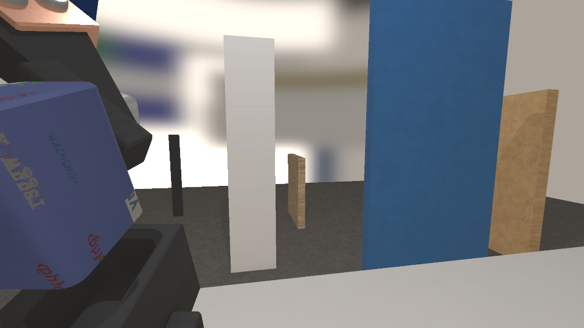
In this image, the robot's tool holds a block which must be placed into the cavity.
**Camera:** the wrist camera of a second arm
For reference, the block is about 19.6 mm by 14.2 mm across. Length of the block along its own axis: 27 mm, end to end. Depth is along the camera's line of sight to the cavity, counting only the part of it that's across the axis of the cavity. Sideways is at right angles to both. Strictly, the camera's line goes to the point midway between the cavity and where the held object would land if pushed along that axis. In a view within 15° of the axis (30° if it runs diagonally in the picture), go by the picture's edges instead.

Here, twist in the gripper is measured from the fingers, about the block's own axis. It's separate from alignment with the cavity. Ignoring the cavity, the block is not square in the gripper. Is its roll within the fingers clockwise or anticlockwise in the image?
Anticlockwise
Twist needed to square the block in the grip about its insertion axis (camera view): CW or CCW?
CW
